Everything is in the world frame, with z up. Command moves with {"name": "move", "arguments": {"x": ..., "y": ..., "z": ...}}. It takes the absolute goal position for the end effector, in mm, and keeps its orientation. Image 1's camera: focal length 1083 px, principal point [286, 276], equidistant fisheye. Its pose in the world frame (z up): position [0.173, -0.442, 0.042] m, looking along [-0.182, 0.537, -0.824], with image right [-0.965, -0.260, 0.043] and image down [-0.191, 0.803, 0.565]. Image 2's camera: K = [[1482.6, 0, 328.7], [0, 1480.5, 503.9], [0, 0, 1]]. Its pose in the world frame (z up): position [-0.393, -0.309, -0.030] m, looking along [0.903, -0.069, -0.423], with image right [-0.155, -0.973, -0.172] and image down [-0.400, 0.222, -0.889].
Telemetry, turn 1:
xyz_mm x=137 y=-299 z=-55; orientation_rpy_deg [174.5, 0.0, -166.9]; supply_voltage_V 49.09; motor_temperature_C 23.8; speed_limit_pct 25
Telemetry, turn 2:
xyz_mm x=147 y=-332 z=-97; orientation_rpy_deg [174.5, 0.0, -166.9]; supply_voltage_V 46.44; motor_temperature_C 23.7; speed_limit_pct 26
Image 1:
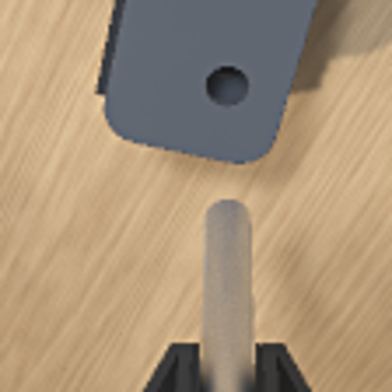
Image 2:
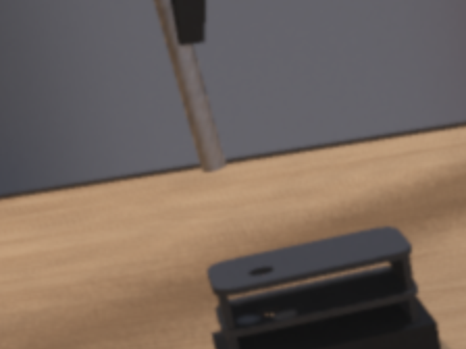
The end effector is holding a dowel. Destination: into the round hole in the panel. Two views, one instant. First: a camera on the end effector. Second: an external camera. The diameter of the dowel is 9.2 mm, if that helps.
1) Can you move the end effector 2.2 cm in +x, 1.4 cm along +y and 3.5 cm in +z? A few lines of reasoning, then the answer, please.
Now at x=147 y=-332 z=-97
Move by x=22 y=14 z=35
x: 147 + 22 = 169
y: -332 + 14 = -318
z: -97 + 35 = -62
So: {"name": "move", "arguments": {"x": 169, "y": -318, "z": -62}}
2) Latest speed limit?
26%
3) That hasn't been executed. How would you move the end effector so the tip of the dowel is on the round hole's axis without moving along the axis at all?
{"name": "move", "arguments": {"x": 150, "y": -341, "z": -97}}
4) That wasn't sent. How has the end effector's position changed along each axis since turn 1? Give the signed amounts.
x=10 y=-33 z=-42
